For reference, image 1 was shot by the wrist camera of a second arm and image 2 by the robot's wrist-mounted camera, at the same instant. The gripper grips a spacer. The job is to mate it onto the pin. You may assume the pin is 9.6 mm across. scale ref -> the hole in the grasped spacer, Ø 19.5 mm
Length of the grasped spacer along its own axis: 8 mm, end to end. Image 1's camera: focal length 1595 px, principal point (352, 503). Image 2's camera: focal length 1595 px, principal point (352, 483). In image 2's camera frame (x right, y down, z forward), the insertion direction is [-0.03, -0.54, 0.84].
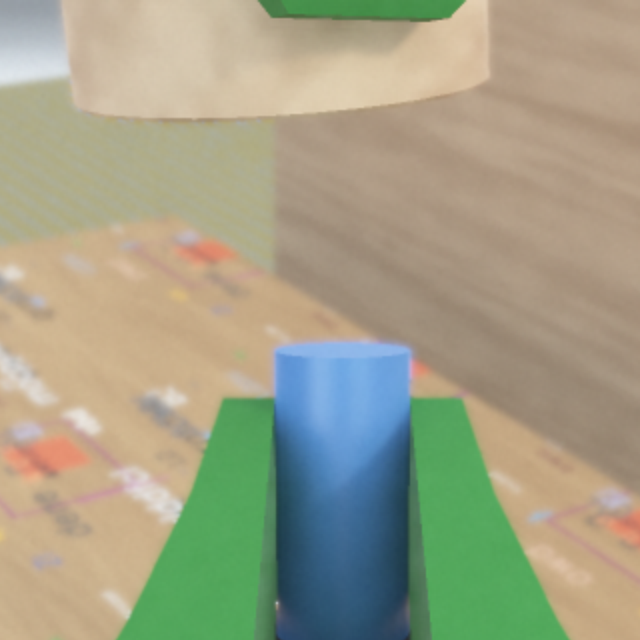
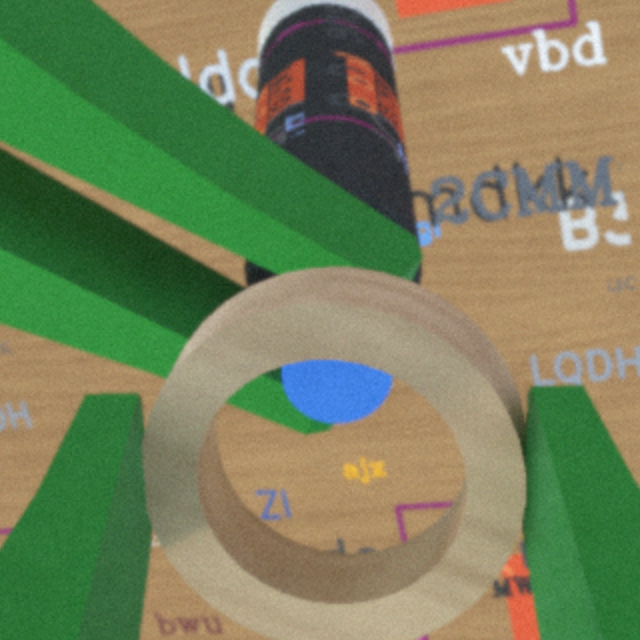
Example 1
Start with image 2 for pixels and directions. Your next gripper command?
Swing the spacer's tail end 7 deg right and 7 deg farther from the camera, pivoting on its leading end. Move the spacer 4.2 mm farther from the camera. Then push it straight on.
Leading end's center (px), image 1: (282, 90)
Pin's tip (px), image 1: (342, 349)
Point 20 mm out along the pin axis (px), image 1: (341, 53)
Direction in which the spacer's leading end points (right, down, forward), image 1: [0.06, 0.93, 0.37]
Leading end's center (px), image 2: (343, 440)
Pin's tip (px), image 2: (337, 376)
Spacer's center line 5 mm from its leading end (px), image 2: (335, 468)
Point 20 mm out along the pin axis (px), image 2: (342, 504)
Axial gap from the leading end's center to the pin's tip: 17.5 mm
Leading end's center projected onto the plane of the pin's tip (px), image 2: (338, 332)
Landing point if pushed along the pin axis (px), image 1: (284, 352)

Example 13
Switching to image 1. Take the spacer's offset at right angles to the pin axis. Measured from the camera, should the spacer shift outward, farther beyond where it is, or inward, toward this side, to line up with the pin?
Outward

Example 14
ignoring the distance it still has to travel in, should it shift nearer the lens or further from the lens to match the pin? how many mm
further from the lens, 1.3 mm
